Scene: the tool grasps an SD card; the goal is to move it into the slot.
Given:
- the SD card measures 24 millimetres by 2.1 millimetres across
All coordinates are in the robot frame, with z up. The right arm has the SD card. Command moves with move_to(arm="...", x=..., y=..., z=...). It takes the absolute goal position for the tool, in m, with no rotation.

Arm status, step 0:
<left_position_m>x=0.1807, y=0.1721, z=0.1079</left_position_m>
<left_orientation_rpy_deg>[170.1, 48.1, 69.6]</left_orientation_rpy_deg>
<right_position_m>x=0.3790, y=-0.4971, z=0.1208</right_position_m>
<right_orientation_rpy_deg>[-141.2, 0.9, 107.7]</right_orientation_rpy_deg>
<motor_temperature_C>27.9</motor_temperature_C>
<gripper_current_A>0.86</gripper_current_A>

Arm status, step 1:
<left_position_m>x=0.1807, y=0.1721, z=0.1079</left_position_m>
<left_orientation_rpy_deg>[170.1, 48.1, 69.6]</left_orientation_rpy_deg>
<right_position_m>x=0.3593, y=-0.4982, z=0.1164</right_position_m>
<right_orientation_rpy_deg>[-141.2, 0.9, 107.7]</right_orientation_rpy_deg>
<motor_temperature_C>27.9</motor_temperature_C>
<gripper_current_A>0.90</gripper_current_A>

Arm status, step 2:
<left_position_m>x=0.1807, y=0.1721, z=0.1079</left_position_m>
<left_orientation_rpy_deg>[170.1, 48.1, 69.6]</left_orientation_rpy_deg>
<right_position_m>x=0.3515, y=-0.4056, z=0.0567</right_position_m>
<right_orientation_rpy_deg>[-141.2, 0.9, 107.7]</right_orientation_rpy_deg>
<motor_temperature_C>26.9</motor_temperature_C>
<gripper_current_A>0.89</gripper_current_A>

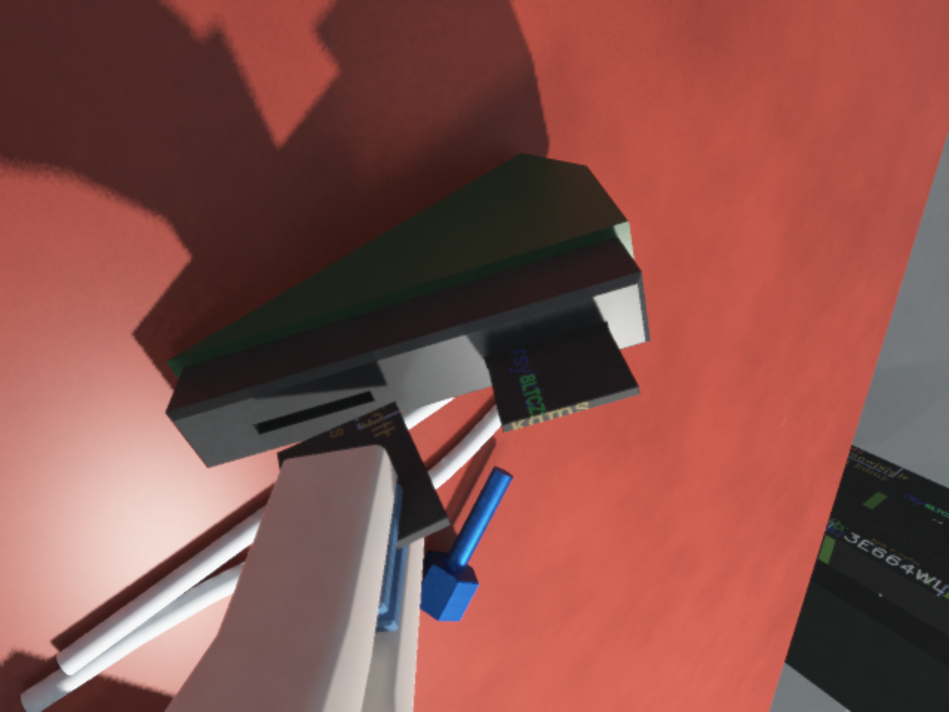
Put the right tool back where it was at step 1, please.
move_to(arm="right", x=0.3593, y=-0.4982, z=0.1164)
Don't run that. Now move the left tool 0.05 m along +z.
move_to(arm="left", x=0.1807, y=0.1721, z=0.1579)
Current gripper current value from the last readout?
0.89 A
